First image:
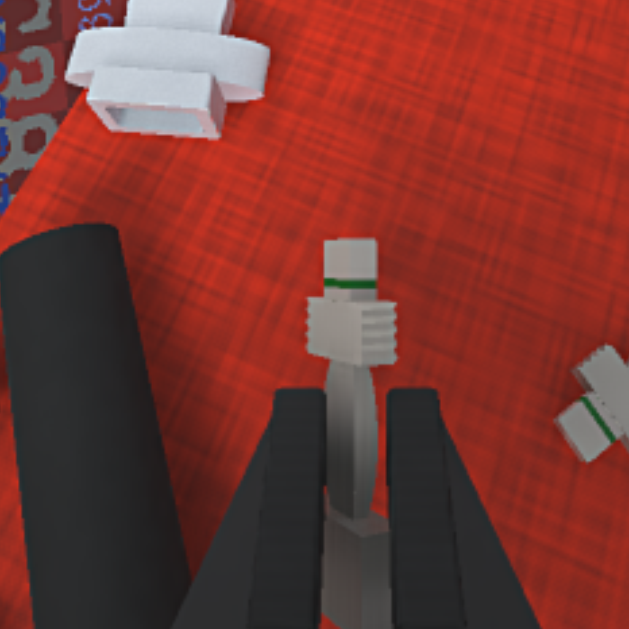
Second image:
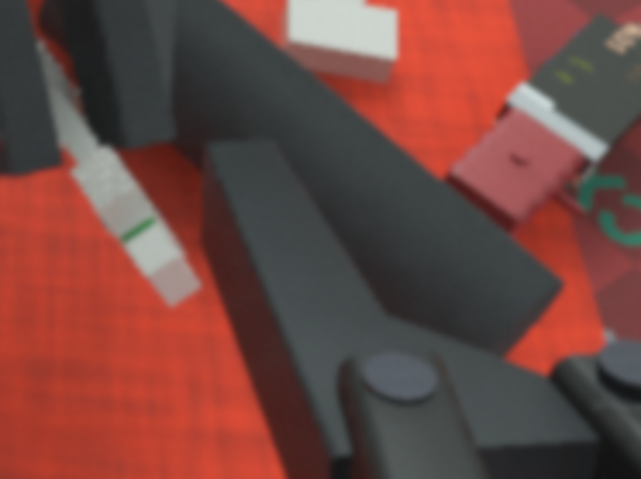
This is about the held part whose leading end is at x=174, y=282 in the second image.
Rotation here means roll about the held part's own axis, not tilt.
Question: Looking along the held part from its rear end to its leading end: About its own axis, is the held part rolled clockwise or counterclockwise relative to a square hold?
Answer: Clockwise
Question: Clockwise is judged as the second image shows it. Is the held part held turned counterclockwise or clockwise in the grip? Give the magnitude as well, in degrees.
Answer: 30 degrees counterclockwise
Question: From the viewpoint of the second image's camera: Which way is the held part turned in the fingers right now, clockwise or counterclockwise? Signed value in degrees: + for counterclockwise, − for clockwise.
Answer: 30
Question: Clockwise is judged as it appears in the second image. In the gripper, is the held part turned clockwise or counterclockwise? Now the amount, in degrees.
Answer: 30 degrees counterclockwise
